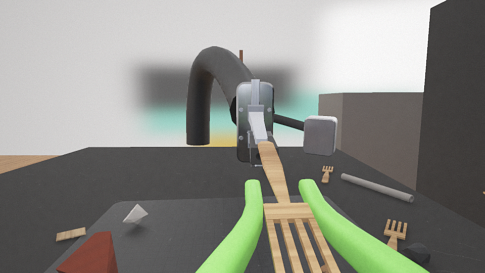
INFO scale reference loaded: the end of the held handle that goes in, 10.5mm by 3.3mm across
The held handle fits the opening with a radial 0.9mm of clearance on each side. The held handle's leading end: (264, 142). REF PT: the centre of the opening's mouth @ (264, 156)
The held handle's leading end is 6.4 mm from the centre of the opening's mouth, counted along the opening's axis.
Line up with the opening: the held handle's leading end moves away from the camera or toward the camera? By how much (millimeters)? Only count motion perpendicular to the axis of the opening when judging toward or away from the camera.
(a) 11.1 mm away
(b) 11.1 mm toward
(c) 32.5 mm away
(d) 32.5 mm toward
a
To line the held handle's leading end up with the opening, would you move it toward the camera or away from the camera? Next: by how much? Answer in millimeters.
away, 11.1 mm
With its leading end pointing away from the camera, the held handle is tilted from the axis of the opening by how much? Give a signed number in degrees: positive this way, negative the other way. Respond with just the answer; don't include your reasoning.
-8
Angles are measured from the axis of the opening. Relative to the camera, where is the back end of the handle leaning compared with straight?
Away from the camera
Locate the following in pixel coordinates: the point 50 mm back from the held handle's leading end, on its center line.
(277, 179)
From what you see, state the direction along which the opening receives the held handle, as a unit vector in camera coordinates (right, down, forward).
[0.01, -0.20, 0.98]
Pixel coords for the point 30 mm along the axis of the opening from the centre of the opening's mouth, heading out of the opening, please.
(268, 170)
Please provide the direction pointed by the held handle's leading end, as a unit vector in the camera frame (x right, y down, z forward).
[-0.04, -0.33, 0.94]
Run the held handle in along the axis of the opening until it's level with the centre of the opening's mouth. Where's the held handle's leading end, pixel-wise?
(264, 140)
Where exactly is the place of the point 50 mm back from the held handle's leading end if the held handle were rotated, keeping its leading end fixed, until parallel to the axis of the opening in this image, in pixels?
(272, 166)
